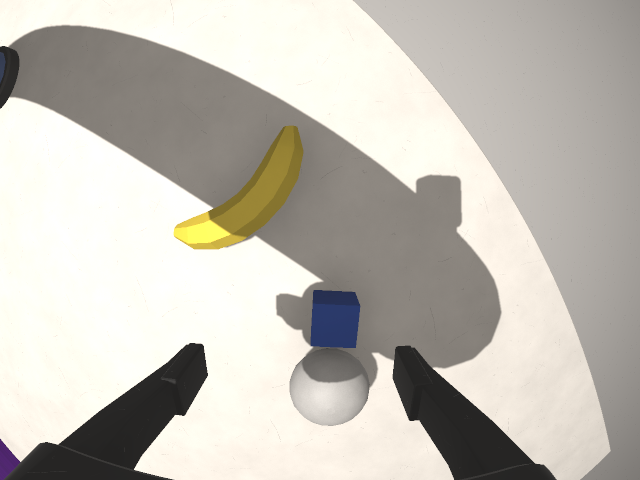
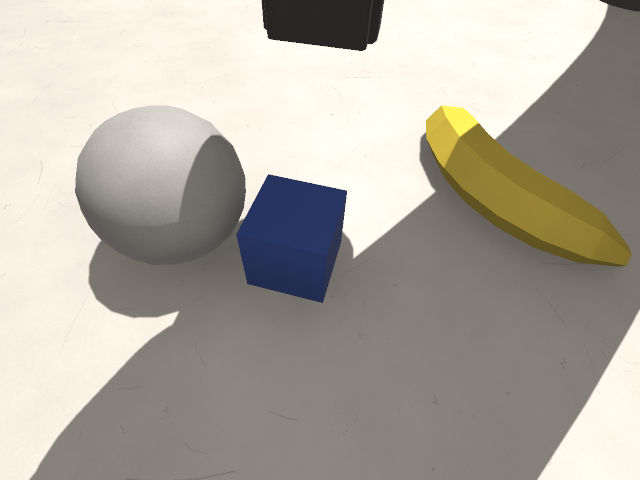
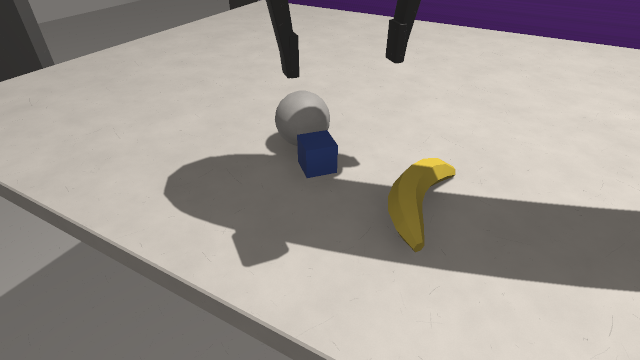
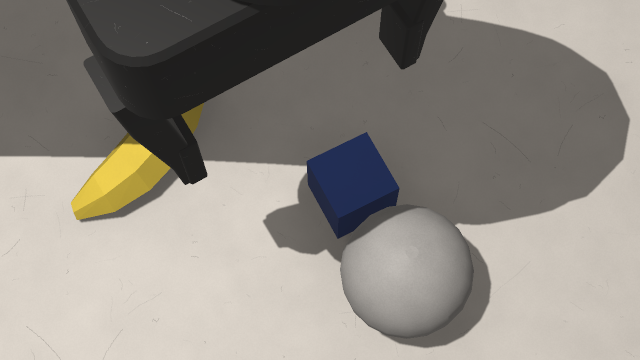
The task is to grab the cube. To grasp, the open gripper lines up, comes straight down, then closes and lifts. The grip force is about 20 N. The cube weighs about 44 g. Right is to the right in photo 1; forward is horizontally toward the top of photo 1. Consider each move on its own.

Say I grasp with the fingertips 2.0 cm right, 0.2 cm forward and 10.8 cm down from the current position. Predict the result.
It's held firmly, and lifts cleanly.

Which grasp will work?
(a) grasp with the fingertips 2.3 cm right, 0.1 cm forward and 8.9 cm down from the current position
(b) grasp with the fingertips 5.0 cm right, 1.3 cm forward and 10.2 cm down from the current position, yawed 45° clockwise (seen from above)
(a)

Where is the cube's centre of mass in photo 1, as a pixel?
(333, 318)

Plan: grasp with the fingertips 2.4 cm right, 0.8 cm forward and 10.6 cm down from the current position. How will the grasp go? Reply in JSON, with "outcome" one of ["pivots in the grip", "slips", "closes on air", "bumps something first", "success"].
{"outcome": "success"}

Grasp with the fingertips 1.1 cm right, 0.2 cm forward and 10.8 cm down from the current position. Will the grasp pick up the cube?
Yes
